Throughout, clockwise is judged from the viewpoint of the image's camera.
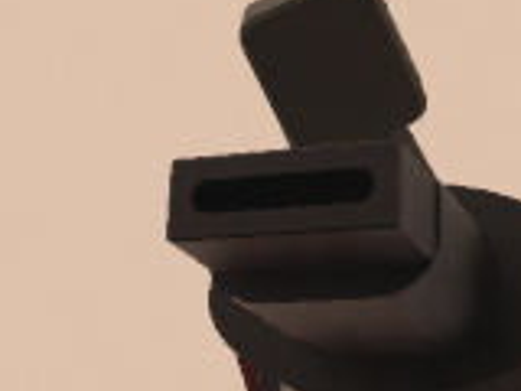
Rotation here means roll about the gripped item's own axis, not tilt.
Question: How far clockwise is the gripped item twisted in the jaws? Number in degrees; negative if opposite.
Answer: +21
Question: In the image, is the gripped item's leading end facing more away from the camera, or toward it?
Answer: Toward
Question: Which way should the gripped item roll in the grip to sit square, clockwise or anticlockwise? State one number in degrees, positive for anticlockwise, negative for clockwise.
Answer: +21
